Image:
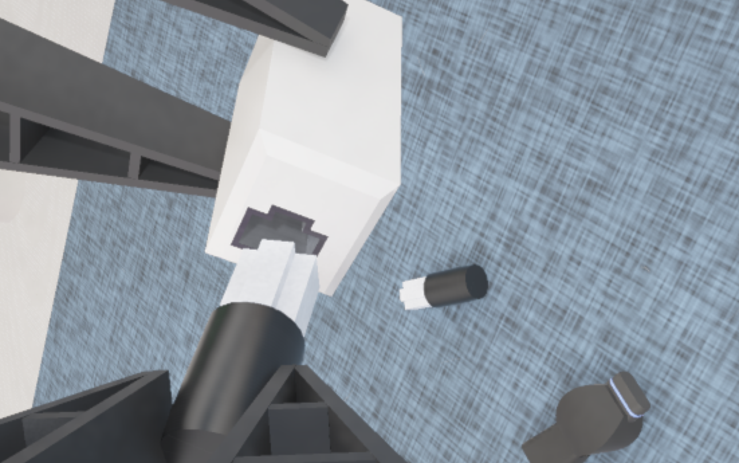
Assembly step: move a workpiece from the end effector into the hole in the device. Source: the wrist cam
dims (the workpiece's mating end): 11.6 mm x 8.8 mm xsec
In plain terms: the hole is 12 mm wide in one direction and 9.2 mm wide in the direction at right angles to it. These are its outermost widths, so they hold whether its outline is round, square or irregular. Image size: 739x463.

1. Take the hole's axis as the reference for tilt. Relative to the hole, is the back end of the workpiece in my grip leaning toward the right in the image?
No
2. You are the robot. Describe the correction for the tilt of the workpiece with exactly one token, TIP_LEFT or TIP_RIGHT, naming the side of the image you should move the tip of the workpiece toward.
TIP_LEFT
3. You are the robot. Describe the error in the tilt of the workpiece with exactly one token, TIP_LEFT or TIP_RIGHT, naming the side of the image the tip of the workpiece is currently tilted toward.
TIP_RIGHT
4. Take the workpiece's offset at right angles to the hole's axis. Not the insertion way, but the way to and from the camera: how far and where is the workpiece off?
4.2 mm too close to the camera
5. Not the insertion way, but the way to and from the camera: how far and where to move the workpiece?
4.2 mm farther from the camera
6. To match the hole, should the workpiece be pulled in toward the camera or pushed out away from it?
Pushed out
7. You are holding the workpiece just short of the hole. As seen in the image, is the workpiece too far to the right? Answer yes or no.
Yes
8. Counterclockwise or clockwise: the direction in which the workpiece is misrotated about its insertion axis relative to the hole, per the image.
counterclockwise
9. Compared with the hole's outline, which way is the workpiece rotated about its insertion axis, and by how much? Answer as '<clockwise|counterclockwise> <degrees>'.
counterclockwise 27
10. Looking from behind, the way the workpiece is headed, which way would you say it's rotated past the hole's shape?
Counterclockwise.
